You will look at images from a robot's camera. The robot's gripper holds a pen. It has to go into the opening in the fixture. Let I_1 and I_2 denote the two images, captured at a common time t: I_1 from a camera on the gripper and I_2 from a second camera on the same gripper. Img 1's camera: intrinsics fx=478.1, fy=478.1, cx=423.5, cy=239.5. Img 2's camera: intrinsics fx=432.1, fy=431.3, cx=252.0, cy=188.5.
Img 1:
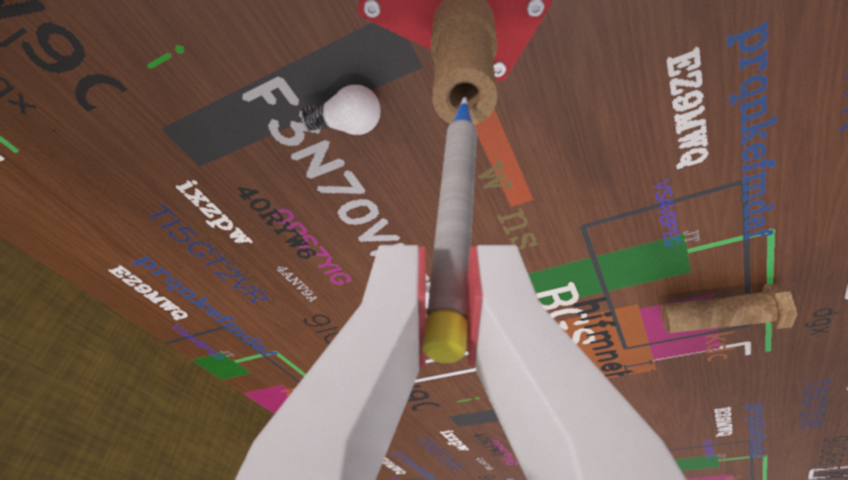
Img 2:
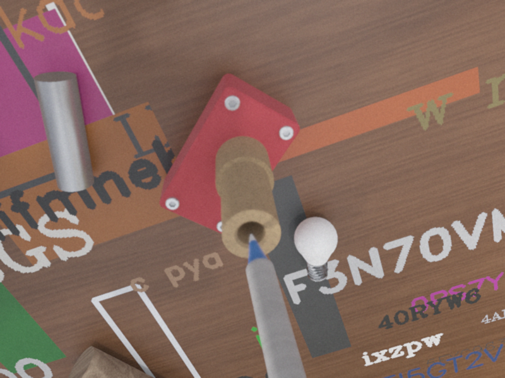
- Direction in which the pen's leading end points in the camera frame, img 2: [-0.16, -0.54, 0.82]
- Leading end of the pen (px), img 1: (464, 98)
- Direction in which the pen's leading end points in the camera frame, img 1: [0.10, -0.78, 0.62]
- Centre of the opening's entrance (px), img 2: (251, 234)
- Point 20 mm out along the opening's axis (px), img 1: (465, 135)
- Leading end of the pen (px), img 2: (251, 235)
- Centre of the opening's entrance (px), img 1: (464, 98)
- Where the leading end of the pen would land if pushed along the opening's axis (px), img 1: (464, 98)
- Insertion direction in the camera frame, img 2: [-0.08, -0.49, 0.87]
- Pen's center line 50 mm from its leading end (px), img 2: (284, 365)
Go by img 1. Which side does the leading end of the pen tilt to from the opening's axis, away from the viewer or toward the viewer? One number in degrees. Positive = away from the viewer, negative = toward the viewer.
-5.1
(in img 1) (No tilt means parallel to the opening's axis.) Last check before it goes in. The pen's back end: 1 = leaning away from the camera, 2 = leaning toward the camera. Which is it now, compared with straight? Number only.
1
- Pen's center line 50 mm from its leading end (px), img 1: (454, 219)
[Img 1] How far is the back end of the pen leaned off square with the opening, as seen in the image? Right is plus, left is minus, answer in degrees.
-3.4°
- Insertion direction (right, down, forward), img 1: [0.05, -0.72, 0.70]
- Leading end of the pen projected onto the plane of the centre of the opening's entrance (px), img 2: (251, 234)
